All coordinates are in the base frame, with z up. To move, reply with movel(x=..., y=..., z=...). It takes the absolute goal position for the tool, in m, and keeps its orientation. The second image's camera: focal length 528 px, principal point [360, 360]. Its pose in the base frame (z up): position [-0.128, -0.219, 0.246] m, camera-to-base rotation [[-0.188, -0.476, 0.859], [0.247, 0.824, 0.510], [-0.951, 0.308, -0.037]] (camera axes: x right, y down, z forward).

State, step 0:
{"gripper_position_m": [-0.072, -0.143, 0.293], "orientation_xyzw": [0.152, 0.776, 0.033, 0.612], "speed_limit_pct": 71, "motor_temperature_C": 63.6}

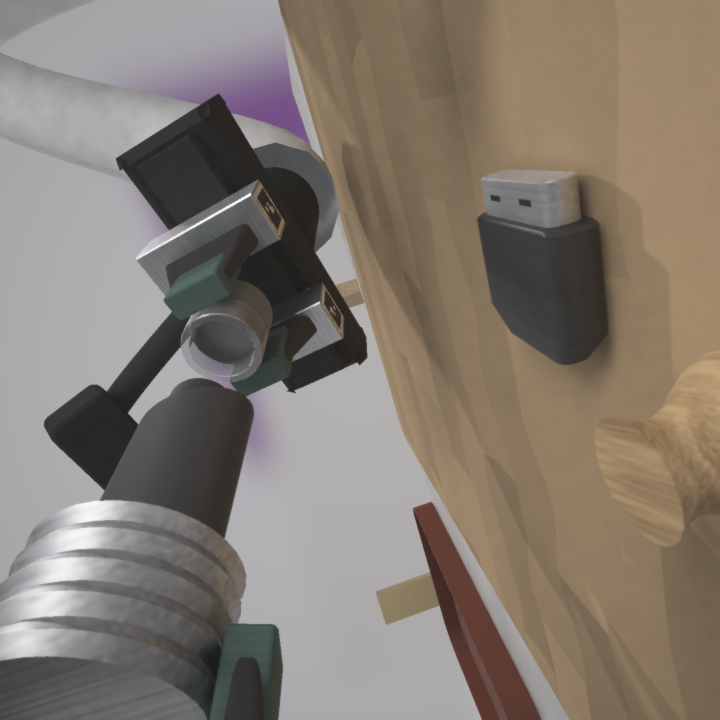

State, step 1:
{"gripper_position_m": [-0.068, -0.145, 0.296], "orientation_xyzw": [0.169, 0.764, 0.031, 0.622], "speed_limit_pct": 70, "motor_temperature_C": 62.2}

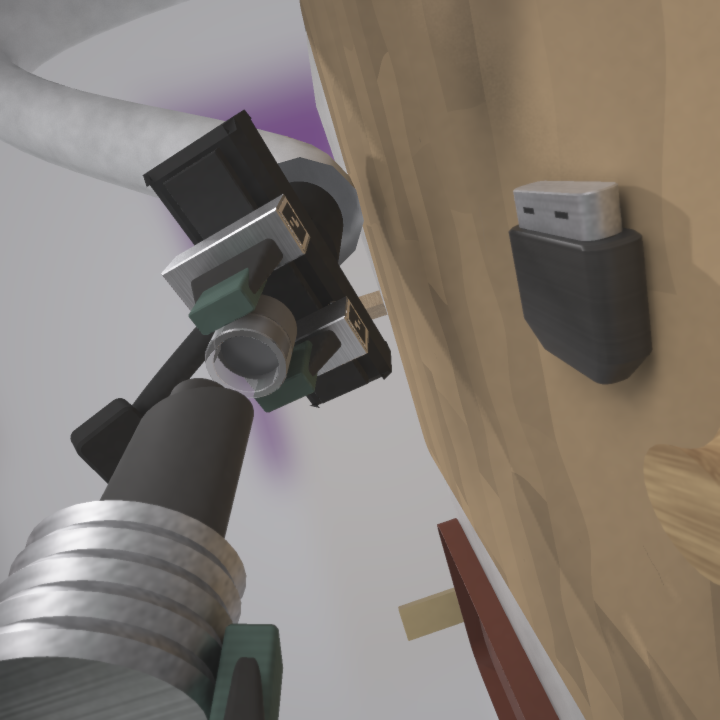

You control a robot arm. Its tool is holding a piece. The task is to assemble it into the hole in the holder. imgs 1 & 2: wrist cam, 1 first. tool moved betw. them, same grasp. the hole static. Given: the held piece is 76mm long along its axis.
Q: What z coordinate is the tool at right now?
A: 0.296
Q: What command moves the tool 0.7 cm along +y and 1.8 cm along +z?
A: movel(x=-0.068, y=-0.138, z=0.314)
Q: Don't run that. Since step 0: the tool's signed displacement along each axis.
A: [0.004, -0.002, 0.003]
